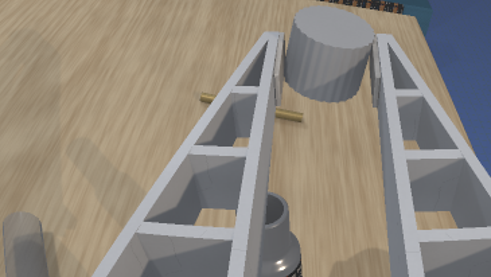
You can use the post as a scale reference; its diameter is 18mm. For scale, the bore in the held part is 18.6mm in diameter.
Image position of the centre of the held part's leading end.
(321, 78)
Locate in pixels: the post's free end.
(261, 209)
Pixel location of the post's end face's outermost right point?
(288, 208)
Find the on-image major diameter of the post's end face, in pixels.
53
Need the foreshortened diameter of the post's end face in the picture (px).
38
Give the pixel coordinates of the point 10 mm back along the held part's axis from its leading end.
(328, 49)
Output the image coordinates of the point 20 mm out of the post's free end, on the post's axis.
(257, 165)
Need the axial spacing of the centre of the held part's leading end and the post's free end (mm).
50.0
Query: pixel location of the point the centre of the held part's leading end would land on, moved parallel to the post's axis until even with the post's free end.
(320, 200)
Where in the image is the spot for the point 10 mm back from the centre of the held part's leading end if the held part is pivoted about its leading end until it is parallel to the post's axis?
(321, 48)
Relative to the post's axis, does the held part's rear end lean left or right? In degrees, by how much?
11.6 degrees right
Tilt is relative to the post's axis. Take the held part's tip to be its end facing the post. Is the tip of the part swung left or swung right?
It's swung left.
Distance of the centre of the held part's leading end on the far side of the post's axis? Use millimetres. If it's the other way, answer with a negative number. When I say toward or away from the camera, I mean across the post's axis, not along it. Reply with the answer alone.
3.0
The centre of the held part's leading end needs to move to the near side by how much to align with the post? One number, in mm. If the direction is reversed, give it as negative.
3.0
